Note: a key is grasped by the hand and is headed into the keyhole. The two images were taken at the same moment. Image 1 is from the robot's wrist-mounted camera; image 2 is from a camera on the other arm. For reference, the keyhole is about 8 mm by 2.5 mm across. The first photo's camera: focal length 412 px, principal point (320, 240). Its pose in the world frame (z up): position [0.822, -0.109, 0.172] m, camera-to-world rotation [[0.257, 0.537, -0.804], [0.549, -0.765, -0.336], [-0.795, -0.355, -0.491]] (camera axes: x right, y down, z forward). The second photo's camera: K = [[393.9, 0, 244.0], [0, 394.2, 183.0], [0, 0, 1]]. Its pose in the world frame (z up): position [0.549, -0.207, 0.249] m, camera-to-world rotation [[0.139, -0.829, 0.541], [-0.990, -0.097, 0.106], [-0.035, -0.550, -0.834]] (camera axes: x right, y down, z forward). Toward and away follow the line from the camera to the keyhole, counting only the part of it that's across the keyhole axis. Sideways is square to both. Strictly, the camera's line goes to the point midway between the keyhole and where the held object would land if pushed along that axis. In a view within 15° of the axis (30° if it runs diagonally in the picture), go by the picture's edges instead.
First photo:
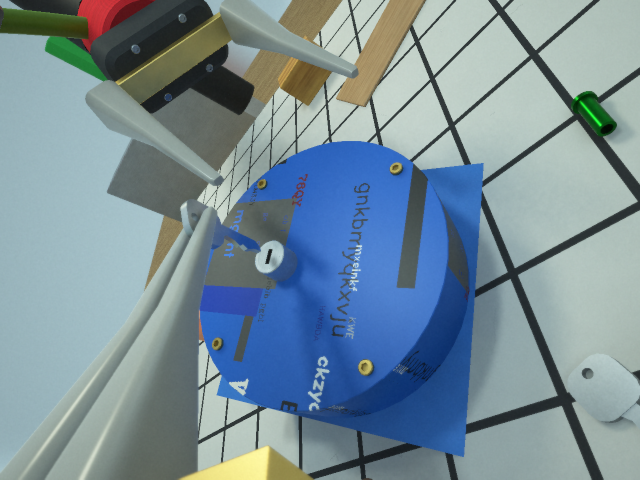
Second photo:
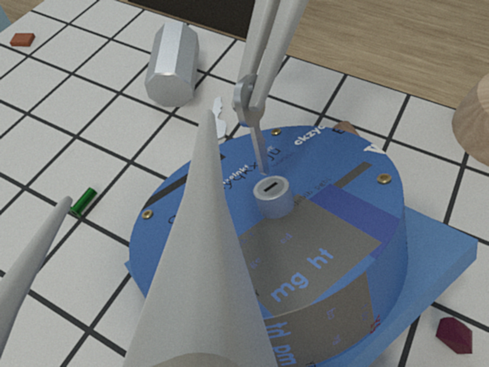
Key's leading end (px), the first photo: (258, 250)
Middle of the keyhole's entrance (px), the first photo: (268, 256)
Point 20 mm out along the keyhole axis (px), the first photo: (243, 240)
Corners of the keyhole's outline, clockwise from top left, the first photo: (268, 249), (272, 249), (268, 264), (265, 263)
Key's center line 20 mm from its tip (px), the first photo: (231, 237)
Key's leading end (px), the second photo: (266, 173)
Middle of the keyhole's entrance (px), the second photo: (270, 187)
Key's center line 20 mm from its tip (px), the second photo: (258, 136)
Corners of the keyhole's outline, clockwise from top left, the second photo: (262, 190), (275, 181), (278, 183), (265, 192)
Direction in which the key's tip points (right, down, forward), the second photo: [0.21, 0.81, 0.54]
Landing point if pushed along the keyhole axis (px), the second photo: (270, 186)
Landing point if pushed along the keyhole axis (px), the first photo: (268, 256)
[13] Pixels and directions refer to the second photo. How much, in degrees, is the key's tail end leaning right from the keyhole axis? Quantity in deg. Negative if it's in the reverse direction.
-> 5
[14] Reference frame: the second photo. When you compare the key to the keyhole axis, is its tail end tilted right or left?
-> Right
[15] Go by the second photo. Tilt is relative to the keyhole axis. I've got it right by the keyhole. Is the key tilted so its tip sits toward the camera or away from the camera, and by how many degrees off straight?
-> Tip toward the camera, 3°
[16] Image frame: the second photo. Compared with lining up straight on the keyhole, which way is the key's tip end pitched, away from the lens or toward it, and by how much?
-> Toward the lens, 3°
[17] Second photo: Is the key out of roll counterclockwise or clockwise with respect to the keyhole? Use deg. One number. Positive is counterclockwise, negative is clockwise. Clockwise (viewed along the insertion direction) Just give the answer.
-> 29
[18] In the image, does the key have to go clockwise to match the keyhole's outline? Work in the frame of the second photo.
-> Yes.
